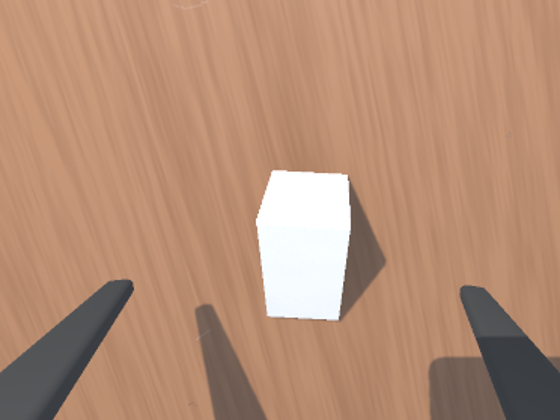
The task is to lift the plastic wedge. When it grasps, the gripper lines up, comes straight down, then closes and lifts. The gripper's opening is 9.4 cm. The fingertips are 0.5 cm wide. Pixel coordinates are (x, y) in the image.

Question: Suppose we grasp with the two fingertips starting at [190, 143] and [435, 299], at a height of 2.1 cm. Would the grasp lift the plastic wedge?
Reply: Yes
